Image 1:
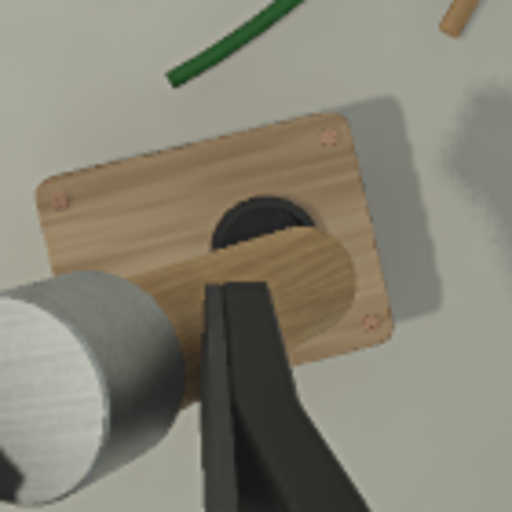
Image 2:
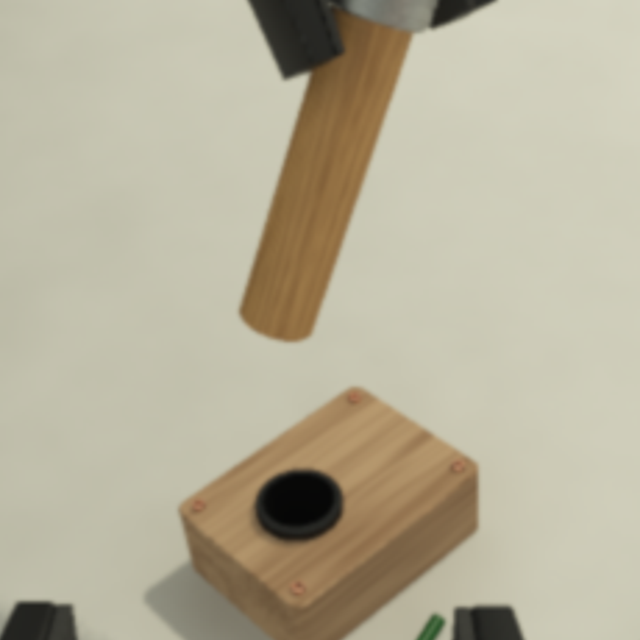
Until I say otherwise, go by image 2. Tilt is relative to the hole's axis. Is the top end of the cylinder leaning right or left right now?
Right

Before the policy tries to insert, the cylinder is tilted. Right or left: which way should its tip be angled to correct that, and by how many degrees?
Right, 24 degrees

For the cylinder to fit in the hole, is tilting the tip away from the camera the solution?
Yes

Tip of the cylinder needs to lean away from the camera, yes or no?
Yes
